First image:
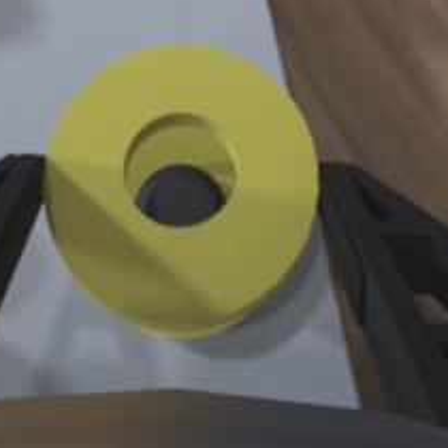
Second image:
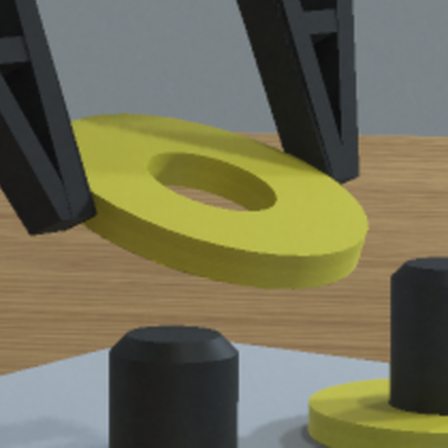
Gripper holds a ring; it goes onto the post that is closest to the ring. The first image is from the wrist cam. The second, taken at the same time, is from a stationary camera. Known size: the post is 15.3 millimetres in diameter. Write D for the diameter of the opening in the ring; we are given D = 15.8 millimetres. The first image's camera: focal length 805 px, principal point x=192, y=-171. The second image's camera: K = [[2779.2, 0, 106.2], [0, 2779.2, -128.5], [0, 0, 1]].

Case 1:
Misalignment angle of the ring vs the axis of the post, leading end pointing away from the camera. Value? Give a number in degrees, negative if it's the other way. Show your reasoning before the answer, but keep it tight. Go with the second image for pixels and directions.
If it were straight, the ring would be seen about 82° from end-on
It's seen about 69° from end-on
Its tail end leans 82 - 69 = 13° nearer to the camera, so its leading end points further from the camera
Answer: 13

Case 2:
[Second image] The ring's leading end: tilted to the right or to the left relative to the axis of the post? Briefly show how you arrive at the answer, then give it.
Leading end at x=201, y=215
10 mm back along its center line: x=224, y=137
If it were straight, that would be at x=202, y=129
The difference has a component of 22.1 px to the right
At about 8.59 px/mm, that's 22.1 / 8.59 = 2.6 mm
Its tail end leans asin(2.6 / 10) = 15° that way, so its leading end points to the left
Answer: Left

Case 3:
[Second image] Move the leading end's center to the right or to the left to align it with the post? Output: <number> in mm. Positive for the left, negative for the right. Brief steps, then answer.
Leading end at x=201, y=215, post at x=173, y=334
Gap along the axis ≈ 14.7 mm
Pushed straight on, it lands at x=201, y=340
Its miss has a component of 27.4 px to the right
Scale that way ≈ 8.5 px/mm
Offset = 27.4 / 8.5 = 3.2 mm
Answer: 3.2

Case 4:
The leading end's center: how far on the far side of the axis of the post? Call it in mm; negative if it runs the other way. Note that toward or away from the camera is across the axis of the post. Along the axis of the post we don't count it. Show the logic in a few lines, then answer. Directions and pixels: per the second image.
Leading end at x=201, y=215, post at x=173, y=334
Gap along the axis ≈ 14.7 mm
Pushed straight on, it lands at x=201, y=340
Its miss has a component of 5.9 px nearer to the camera
Scale that way ≈ 1.55 px/mm
Offset = 5.9 / 1.55 = 3.8 mm
Answer: -3.8

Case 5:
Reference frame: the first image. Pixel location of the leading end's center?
x=181, y=179

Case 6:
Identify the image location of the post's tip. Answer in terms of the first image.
x=180, y=216

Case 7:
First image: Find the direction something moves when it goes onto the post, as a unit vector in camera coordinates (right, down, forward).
[0.01, 0.42, 0.91]

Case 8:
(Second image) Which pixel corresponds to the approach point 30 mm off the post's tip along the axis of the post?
x=174, y=80

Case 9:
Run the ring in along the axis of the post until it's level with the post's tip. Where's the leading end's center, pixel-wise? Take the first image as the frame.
x=183, y=181

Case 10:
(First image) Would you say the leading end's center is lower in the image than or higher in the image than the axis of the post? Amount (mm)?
5.0 mm higher

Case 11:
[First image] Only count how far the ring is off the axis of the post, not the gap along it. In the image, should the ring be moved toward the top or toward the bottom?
Bottom
